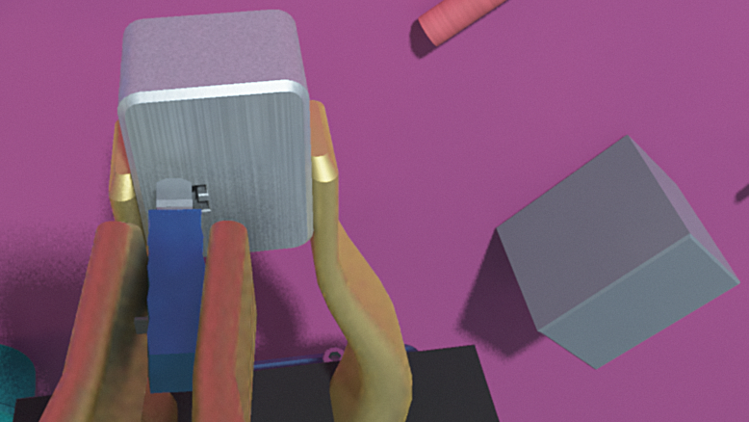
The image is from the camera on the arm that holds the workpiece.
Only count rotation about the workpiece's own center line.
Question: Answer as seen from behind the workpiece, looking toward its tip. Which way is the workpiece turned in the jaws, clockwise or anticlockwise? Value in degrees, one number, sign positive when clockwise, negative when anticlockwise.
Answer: 7
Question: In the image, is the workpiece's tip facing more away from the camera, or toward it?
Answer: away
